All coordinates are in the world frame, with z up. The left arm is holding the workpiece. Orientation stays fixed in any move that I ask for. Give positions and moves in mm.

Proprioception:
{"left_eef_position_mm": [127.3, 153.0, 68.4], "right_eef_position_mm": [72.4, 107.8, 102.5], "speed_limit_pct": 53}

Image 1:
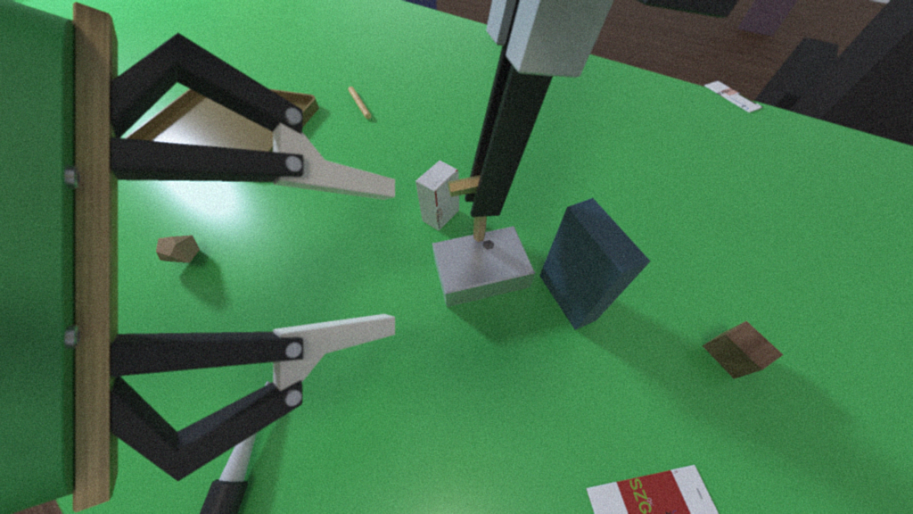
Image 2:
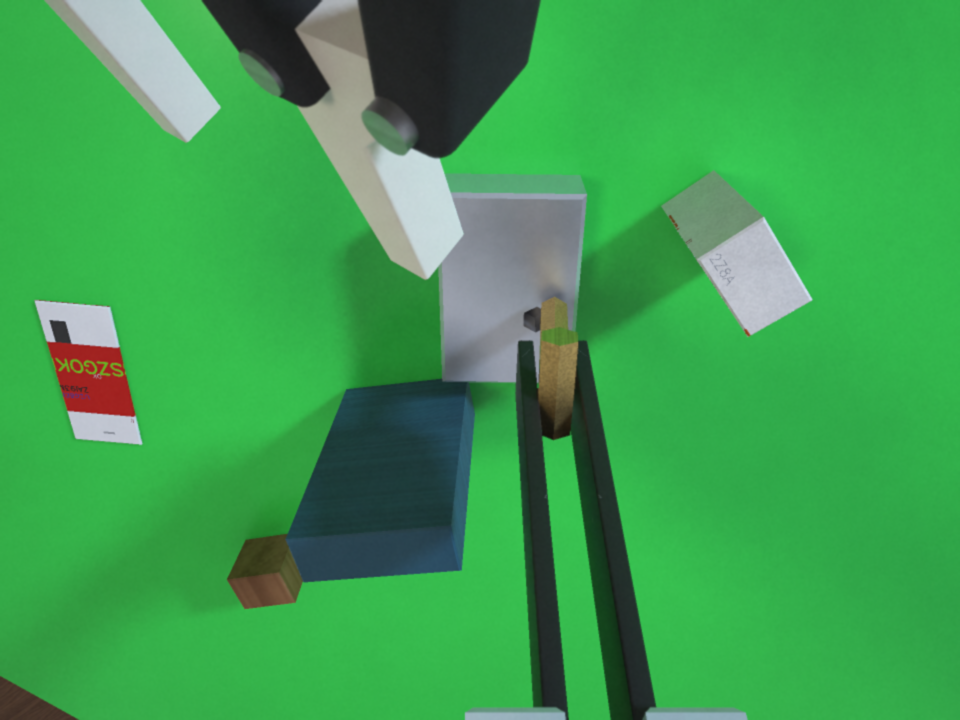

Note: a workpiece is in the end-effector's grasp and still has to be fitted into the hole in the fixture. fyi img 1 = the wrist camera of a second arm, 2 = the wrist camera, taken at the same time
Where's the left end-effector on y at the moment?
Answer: 153.0
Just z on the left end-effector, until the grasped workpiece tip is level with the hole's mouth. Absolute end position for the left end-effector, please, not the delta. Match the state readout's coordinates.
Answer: [127.3, 153.0, 64.1]
